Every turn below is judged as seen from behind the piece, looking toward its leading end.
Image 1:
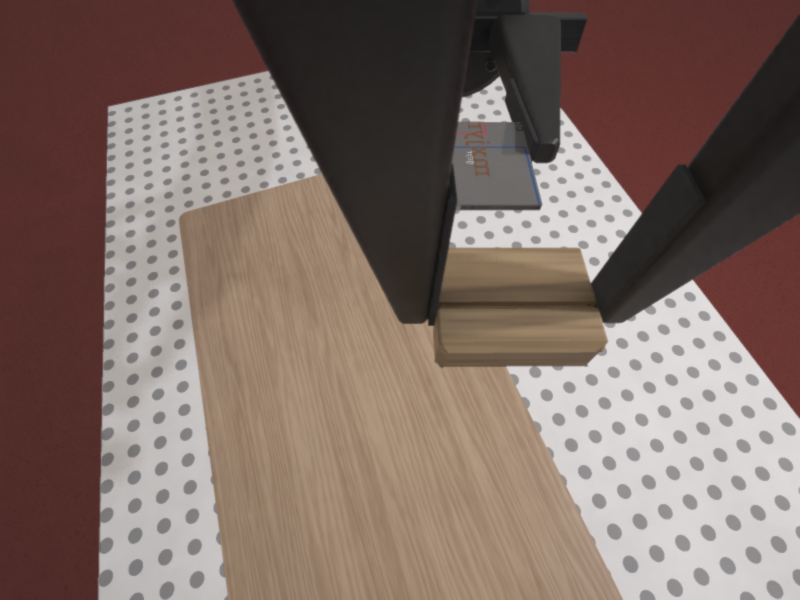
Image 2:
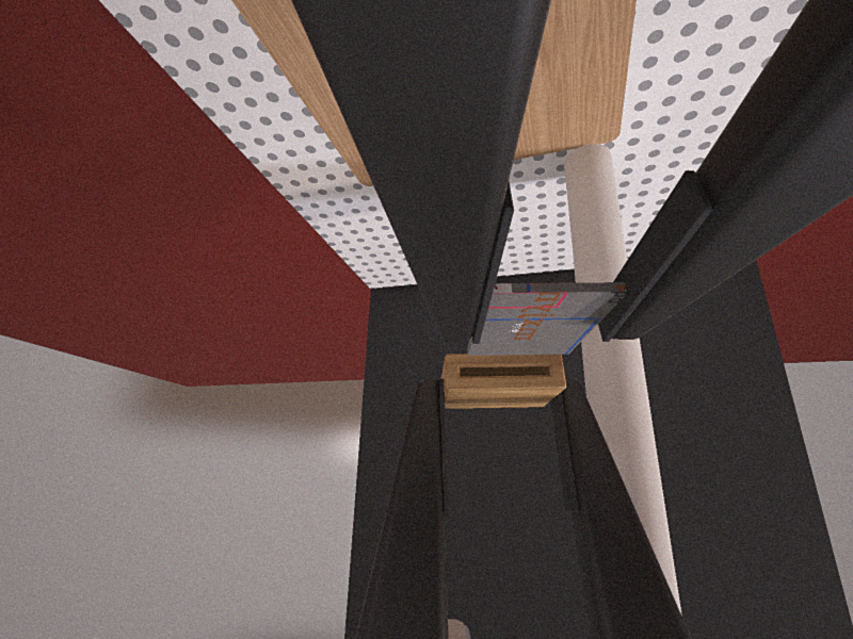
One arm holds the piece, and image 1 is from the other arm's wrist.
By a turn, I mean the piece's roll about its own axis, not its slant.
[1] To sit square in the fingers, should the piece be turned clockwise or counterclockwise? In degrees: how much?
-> 0°
